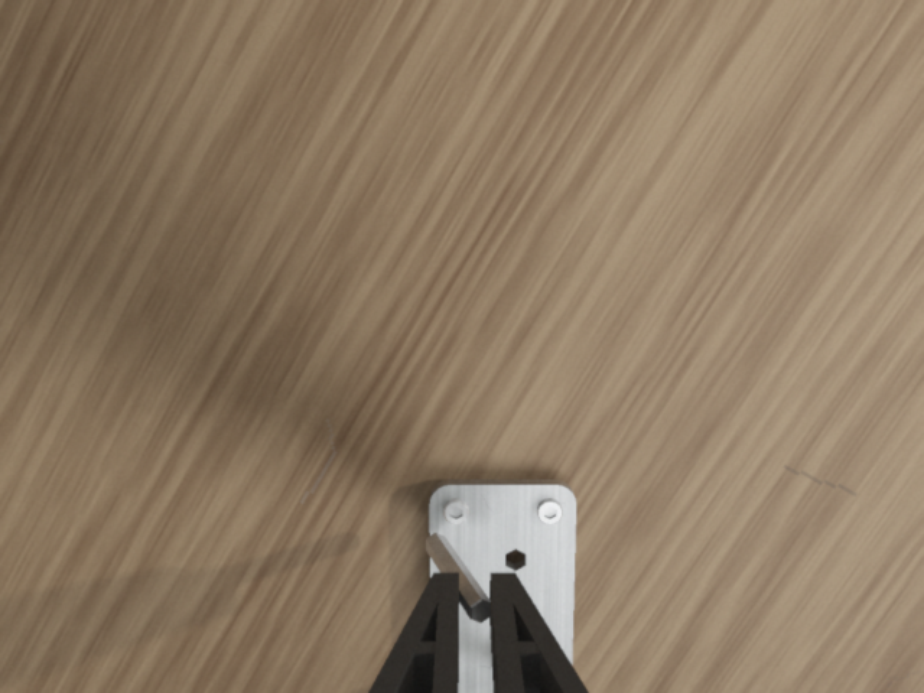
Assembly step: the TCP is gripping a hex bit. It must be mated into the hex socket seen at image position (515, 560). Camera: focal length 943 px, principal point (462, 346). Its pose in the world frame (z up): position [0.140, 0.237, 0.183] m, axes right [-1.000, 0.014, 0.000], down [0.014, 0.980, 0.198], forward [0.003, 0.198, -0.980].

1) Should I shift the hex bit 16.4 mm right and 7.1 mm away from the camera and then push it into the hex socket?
No. Tilt the hex bit's tail end 17° left, pivoting on its tip. Then make that move, and push it straight in.
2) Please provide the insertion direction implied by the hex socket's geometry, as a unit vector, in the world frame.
[0.00, 0.00, -1.00]
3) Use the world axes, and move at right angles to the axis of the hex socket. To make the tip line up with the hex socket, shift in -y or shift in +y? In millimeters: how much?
6.8 mm +y
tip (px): (435, 542)
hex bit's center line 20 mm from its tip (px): (463, 585)
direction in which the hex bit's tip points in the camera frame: [-0.29, -0.19, 0.94]
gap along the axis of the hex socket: 6.2 mm
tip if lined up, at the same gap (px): (517, 572)
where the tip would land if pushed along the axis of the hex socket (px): (435, 530)
